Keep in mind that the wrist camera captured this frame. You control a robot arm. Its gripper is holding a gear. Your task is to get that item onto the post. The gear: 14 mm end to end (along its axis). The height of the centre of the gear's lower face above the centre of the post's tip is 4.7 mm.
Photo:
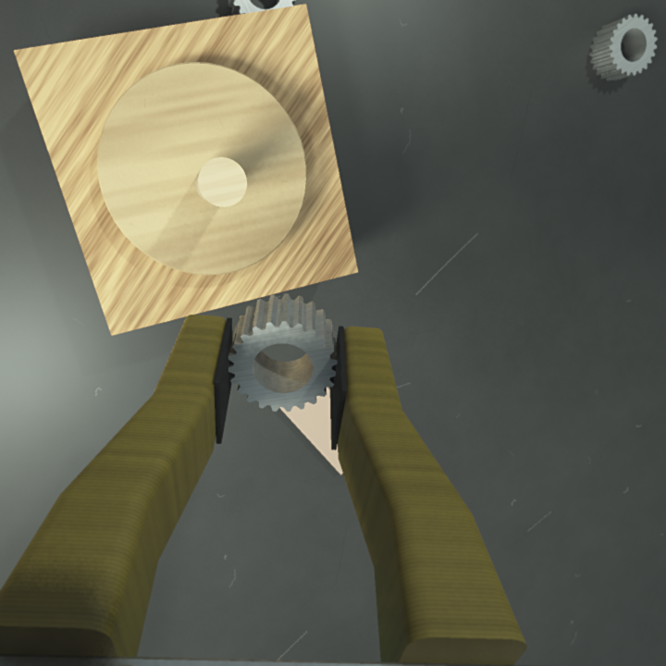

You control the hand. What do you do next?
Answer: Swing the gear's rear end 12 deg to the right and 17 deg toward the top of the picture, pivoting on its leading end. Shift the gear 13.7 mm to the left and 39.3 mm toward the top of the picture. Then push it straight on.

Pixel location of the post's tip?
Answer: (222, 182)

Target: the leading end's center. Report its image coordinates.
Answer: (285, 338)

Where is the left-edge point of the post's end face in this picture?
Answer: (198, 182)

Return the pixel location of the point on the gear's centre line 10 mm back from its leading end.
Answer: (283, 360)

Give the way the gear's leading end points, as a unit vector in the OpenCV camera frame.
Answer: [-0.04, -0.52, 0.86]

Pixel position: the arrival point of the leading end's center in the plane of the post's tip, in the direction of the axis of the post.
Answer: (282, 334)

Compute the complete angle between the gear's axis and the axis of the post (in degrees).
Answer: 21
